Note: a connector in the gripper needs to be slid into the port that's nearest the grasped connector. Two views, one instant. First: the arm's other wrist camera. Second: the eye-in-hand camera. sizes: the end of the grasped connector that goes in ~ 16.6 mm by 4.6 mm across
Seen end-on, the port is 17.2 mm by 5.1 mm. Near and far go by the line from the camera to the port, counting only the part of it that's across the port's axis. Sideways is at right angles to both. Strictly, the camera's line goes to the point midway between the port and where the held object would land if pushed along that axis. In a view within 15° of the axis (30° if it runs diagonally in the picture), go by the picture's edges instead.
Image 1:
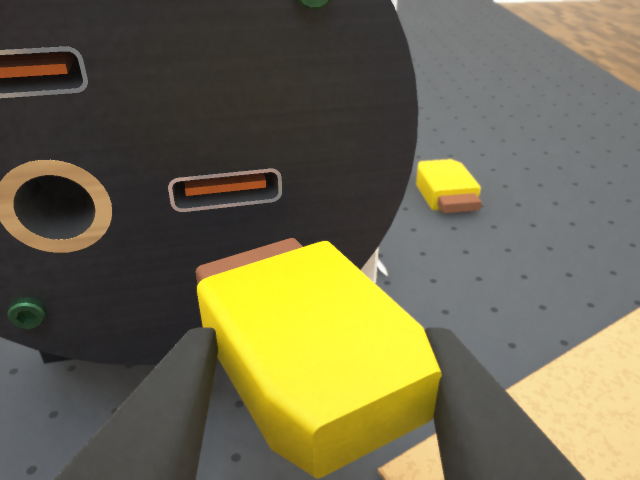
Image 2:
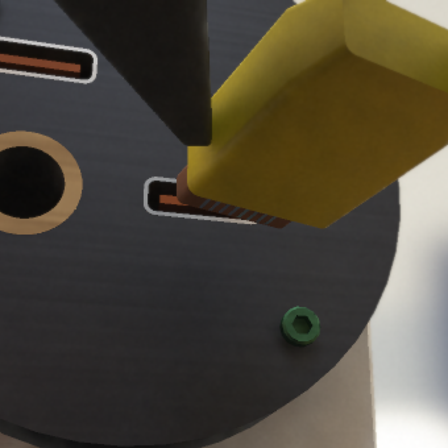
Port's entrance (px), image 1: (226, 190)
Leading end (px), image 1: (248, 262)
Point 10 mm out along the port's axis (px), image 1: (232, 222)
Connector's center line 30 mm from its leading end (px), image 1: (352, 391)
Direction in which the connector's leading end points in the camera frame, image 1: [-0.49, -0.46, 0.74]
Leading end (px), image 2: (231, 202)
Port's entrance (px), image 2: (204, 200)
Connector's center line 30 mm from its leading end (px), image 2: (375, 75)
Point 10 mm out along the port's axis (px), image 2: (216, 168)
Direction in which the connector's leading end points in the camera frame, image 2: [-0.49, 0.30, 0.81]
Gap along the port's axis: 0.0124 m
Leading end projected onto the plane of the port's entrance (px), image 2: (214, 238)
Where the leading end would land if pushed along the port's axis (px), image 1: (239, 220)
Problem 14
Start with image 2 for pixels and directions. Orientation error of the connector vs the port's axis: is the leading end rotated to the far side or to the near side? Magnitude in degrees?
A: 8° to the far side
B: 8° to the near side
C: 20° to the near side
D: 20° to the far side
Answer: B
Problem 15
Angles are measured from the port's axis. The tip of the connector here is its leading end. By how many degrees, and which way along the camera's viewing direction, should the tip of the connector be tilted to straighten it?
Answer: 8° away from the camera
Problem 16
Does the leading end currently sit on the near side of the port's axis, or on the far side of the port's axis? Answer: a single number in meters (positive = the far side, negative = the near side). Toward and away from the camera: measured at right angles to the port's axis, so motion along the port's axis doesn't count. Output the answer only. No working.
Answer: -0.0052
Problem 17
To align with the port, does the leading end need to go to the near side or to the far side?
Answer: Far side
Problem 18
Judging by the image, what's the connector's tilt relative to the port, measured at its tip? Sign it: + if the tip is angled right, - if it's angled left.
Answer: -15°
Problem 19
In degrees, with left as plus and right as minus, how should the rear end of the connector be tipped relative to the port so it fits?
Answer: +15°
